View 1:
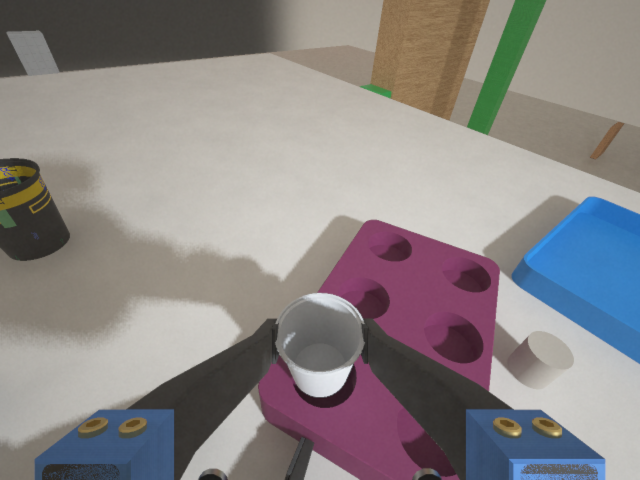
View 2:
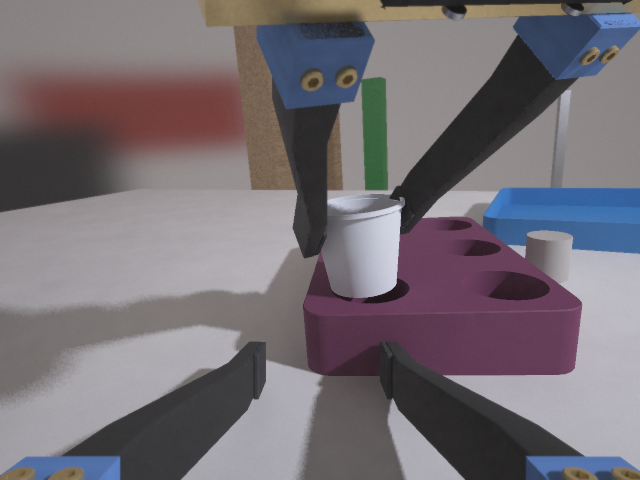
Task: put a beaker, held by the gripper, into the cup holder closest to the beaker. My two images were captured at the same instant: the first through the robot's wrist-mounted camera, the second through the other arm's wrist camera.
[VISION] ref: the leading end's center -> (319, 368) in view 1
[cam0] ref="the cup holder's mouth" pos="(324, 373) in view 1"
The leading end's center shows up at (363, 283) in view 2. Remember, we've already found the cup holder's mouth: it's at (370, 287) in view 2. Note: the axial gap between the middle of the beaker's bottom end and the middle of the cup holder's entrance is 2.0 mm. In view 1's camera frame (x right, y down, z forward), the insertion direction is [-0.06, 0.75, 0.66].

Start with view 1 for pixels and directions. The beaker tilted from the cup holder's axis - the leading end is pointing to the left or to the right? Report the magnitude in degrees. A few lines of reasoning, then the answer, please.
Leading end at (319, 368)
30 mm back along its center line: (319, 340)
If it were straight, that would be at (323, 340)
The difference has a component of 3.6 px to the left
At about 1.94 px/mm, that's 3.6 / 1.94 = 1.9 mm
Its top leans asin(1.9 / 30) = 4° that way, so its leading end points to the right
So: right, 4 degrees

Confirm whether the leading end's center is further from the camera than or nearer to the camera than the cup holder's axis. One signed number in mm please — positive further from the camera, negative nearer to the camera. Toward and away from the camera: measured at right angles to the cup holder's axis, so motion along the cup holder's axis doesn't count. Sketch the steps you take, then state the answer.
View 1: leading end at (319, 368), cup holder at (324, 373)
View 2: leading end at (363, 283), cup holder at (370, 287)
Let g be the gap along the axis, d the offset away from view 1's camera, and s the offset to the right in view 1
s ≈ -2.8 mm
In view 1 it looks 2.2 mm out along the axis: 0.43 g + 0.9 d + 0.02 s = 2.2
In view 2 it looks 2.0 mm out along the axis: 0.93 g + 0.35 d + 0.13 s = 2.0
Solving: g = 1.9 mm, d = 1.6 mm
So: 1.6

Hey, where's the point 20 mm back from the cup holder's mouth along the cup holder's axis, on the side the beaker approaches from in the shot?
(326, 356)

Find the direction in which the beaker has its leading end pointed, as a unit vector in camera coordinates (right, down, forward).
[0.00, 0.75, 0.66]

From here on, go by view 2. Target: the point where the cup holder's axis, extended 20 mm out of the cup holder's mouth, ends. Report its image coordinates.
(368, 248)

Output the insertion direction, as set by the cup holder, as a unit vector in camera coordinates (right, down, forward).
[0.06, 0.96, 0.26]

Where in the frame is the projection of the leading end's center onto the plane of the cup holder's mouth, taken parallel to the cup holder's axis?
(363, 287)

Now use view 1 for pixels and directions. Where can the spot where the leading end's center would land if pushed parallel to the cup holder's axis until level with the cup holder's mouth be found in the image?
(319, 369)

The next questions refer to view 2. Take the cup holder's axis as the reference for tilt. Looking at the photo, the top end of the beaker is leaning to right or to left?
left

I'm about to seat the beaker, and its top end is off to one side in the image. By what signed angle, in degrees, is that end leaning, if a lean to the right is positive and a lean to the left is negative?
-3°
